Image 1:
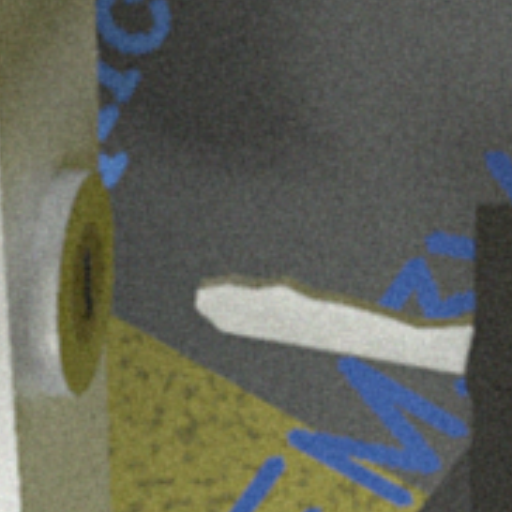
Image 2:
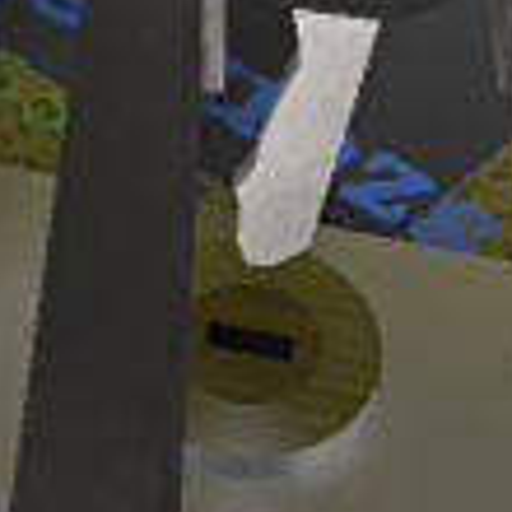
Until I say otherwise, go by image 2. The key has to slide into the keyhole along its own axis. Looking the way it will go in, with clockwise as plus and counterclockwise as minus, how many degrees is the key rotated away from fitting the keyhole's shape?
-10°
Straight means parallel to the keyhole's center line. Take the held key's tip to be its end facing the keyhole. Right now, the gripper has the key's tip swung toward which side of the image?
Left
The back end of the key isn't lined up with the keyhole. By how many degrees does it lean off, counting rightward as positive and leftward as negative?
+6°
